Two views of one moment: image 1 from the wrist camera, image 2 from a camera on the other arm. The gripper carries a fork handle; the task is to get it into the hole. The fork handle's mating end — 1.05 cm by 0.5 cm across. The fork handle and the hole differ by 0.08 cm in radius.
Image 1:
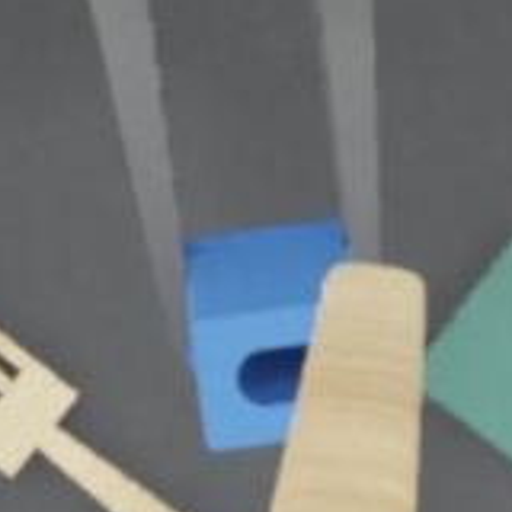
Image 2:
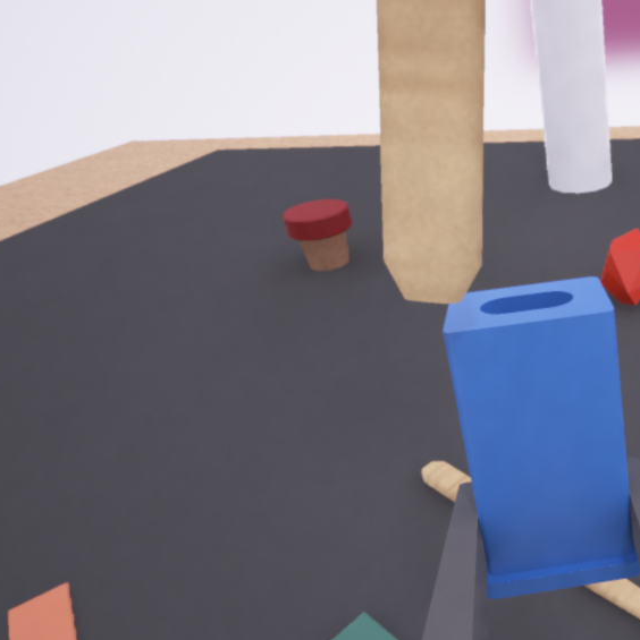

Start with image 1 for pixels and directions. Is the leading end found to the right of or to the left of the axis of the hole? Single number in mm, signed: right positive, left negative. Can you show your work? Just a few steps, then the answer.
Leading end at [376, 279], hole at [291, 374]
Gap along the axis ≈ 5.3 mm
Pushed straight in, it lands at [370, 268]
Its miss has a component of 79.2 px right
Scale that way ≈ 9.13 px/mm
Offset = 79.2 / 9.13 = 8.7 mm
=> +8.7
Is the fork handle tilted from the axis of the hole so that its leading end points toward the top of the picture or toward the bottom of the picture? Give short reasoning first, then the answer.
Leading end at [376, 279]
50 mm back along its center line: [351, 459]
If it were straight, that would be at [451, 415]
The difference has a component of 43.9 px toward the bottom of the picture
At about 12.09 px/mm, that's 43.9 / 12.09 = 3.6 mm
Its rear end leans asin(3.6 / 50) = 4° that way, so its leading end points toward the top of the picture
=> up
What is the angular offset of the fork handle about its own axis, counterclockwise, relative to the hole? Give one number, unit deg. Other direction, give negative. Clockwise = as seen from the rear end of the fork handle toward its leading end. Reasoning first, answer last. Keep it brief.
Across its leading end, its midline runs from [346, 275] to [405, 283]
Matched to the hole, that would run from [346, 282] to [405, 276]
So it's rolled about 13° clockwise
=> -13
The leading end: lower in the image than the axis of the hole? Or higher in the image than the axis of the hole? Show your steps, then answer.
Leading end at [376, 279], hole at [291, 374]
Gap along the axis ≈ 5.3 mm
Pushed straight in, it lands at [370, 268]
Its miss has a component of 103.6 px toward the top of the picture
Scale that way ≈ 8.9 px/mm
Offset = 103.6 / 8.9 = 11.6 mm
=> higher
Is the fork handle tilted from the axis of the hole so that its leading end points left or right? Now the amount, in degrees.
right, 9°
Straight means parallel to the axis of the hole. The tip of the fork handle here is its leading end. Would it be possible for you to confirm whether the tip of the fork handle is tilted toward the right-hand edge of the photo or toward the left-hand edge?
It is tilted toward the right-hand edge.
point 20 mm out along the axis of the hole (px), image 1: [305, 427]
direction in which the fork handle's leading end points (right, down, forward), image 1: [0.07, -0.32, 0.95]
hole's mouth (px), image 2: [526, 302]
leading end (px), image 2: [433, 298]
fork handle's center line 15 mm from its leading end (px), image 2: [432, 156]
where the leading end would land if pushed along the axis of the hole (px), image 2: [441, 343]
